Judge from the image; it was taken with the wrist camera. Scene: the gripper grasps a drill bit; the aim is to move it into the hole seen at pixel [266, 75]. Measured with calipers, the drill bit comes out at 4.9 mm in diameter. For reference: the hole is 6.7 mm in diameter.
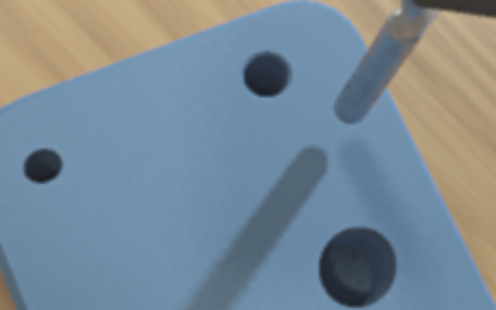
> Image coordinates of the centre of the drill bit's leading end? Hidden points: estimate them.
(349, 109)
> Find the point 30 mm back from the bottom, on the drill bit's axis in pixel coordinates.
(410, 18)
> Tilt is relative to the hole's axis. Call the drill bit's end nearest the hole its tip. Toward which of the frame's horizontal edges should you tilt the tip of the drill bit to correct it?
Toward the top edge
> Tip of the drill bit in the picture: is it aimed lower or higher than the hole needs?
lower
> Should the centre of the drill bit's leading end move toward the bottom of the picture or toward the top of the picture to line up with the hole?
up
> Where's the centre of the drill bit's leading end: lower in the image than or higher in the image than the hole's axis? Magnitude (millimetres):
lower, 6 mm
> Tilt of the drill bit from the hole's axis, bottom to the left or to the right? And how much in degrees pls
left, 1°
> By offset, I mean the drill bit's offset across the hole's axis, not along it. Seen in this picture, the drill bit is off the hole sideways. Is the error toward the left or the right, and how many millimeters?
Toward the right, 12 mm
